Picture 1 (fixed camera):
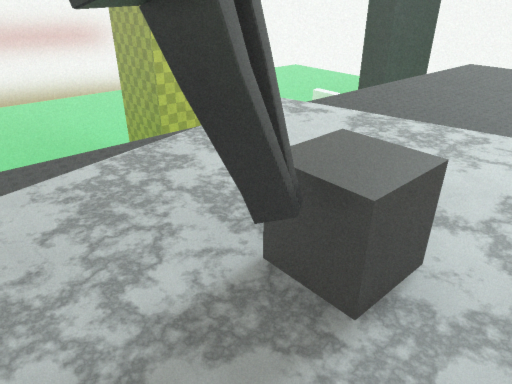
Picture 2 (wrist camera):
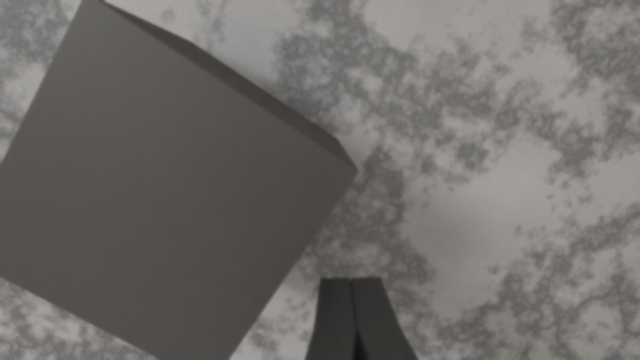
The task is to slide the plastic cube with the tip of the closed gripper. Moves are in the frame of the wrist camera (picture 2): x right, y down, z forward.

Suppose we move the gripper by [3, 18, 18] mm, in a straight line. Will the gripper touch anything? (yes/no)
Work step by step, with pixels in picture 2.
Path of the gripper's tip: [348, 303] to [352, 341]
Height above the table: 54 mm to 40 mm
Nothing is in the way.
Answer: no

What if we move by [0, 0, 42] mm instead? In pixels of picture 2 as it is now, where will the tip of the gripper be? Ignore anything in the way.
[340, 266]

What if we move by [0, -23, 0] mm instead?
[348, 216]

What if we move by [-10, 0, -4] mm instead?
[313, 307]

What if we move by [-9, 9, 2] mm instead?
[315, 332]

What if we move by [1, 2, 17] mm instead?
[346, 290]

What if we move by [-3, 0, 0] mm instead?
[336, 303]
